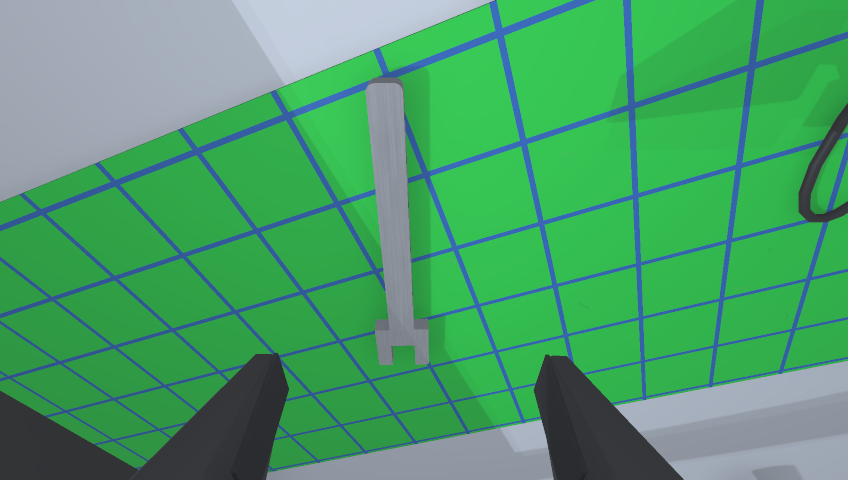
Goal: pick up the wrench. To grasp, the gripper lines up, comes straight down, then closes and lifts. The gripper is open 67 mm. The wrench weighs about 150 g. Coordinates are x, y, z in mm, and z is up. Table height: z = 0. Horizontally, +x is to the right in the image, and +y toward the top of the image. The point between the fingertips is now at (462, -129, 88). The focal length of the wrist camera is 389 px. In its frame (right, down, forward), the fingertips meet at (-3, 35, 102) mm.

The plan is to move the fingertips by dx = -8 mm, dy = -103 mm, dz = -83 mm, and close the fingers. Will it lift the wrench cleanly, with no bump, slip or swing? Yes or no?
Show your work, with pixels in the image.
Open fingertips: (347, 356) and (460, 356)
Their height above the table: 5 mm
Way in: clear.
The fingers overlap it by 3 mm from their tips.
Width at the pads: 29 mm
Once gripped, the pads press on it head-on.
Weight: about 150 g
Center of mass: (397, 266), 67 mm horizontally from the middle of where it's gripped
The pads can hold that.
Answer: Yes

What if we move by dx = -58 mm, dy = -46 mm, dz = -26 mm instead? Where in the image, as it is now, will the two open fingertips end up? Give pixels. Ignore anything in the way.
(176, 387) and (351, 388)
